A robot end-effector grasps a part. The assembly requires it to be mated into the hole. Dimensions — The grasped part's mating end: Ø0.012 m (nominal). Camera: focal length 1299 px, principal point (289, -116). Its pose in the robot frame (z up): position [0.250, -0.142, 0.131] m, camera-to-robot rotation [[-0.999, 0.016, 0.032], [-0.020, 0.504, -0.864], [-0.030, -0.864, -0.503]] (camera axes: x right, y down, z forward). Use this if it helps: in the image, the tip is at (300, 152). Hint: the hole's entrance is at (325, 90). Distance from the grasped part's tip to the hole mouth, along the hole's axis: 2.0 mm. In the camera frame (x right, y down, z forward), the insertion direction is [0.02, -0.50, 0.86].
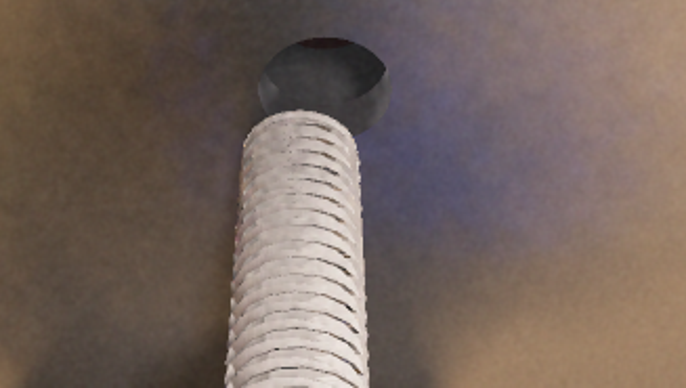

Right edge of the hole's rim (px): (391, 90)
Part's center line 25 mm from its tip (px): (297, 355)
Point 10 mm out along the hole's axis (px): (326, 159)
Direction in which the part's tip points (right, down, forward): [0.02, -0.50, 0.86]
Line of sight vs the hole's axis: 39.3 deg
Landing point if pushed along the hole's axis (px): (300, 139)
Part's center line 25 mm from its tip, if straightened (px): (297, 355)

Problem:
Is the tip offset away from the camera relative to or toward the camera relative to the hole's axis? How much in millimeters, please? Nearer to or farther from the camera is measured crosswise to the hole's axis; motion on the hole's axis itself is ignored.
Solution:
Away, 6.4 mm

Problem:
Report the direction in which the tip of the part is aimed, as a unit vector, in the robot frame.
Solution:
[0.00, -1.00, 0.00]

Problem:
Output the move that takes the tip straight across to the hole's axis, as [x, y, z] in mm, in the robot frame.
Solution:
[-2.7, 0.0, 6.3]

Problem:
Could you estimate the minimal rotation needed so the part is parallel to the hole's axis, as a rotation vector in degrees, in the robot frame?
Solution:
[0, 0, 0]

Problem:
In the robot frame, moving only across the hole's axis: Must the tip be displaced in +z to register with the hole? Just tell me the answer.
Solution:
Yes

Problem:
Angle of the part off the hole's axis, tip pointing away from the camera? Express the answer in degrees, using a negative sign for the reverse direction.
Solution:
0.0
